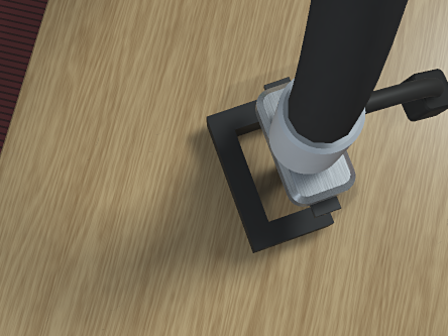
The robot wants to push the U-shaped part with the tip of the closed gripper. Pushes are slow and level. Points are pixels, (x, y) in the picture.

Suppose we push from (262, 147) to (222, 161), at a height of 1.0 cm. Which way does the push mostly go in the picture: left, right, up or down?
left

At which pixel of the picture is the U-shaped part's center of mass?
(257, 175)

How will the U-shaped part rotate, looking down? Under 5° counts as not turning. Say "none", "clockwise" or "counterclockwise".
counterclockwise
